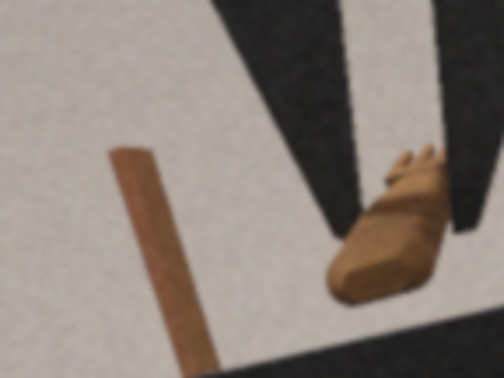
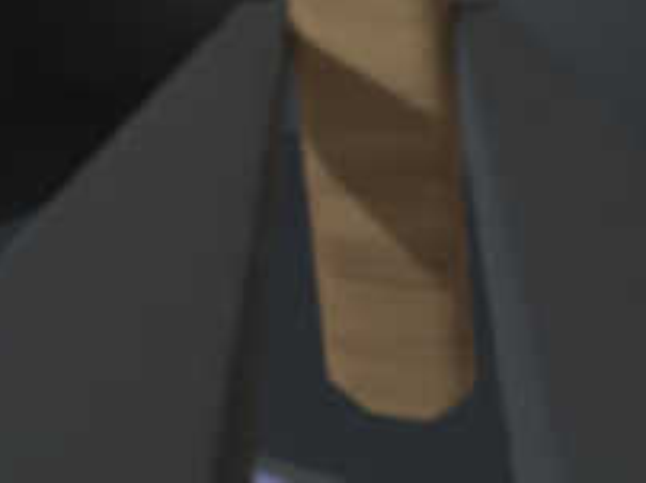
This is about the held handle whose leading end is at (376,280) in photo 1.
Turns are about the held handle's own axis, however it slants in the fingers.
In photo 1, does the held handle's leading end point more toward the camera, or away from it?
Toward
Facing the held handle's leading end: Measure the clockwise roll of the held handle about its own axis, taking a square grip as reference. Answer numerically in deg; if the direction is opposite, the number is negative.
-10.7
